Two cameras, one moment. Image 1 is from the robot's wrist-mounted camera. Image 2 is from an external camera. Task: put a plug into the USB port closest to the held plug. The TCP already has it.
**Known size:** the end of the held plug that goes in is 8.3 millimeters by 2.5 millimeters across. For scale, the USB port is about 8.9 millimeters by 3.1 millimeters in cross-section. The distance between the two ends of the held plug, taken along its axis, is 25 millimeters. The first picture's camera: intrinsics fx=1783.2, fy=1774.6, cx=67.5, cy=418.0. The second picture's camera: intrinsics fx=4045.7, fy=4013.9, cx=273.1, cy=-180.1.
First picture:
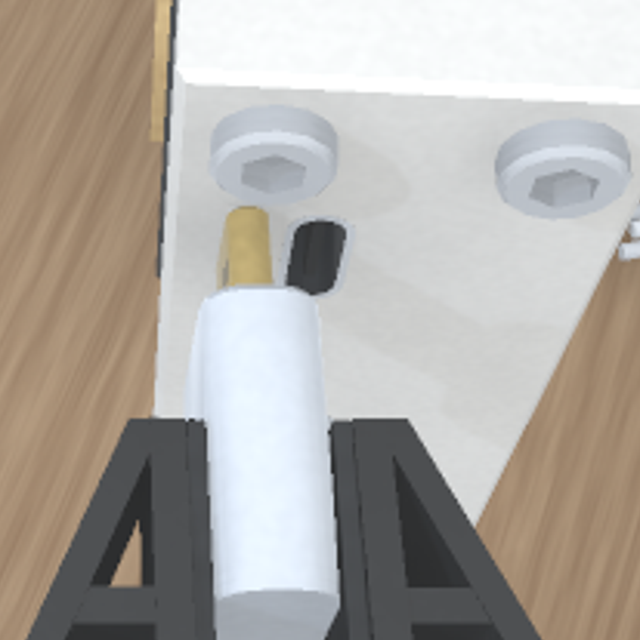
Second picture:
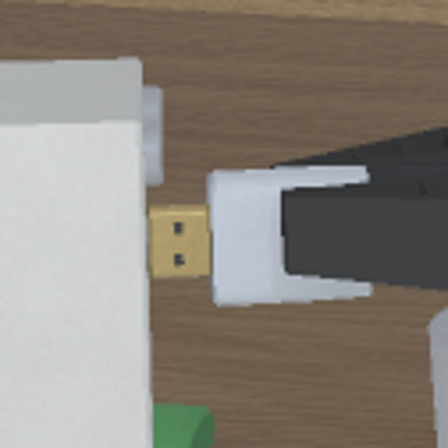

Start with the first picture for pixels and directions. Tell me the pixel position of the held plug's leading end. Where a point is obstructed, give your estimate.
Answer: (241, 241)
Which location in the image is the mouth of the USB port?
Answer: (315, 258)
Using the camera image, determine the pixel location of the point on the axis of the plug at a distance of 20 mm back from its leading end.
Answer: (259, 555)
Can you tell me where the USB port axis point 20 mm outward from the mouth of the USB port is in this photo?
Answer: (311, 569)
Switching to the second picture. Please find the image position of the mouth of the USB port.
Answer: (146, 247)
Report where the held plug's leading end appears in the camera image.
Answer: (148, 242)
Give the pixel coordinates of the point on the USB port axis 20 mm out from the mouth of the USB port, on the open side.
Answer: (323, 242)
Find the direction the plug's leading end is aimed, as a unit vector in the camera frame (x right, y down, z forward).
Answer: [-0.99, 0.05, -0.10]
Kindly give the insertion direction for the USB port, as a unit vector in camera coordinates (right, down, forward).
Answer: [-1.00, 0.03, -0.03]
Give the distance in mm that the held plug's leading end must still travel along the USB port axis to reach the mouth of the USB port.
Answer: 0.2 mm
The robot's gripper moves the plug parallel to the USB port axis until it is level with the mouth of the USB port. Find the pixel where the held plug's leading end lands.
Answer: (145, 242)
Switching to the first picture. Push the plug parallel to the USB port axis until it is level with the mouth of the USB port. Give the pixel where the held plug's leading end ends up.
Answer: (241, 237)
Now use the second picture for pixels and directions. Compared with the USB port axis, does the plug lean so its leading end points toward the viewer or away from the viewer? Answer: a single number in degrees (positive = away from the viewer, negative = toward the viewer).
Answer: -4
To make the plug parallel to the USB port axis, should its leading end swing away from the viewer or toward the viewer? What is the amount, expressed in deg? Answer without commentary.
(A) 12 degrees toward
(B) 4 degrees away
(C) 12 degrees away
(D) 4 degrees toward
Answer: B
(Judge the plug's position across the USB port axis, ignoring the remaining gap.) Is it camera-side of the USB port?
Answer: Yes.
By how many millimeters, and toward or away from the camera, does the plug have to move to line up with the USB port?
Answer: 5.0 mm away from the camera.
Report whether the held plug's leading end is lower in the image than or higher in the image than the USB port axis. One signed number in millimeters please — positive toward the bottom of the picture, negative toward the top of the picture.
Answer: -0.5
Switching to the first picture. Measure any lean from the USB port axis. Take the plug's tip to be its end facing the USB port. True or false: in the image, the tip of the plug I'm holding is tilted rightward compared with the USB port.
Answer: False
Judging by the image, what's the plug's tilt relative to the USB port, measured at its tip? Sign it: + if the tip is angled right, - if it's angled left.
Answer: -4°
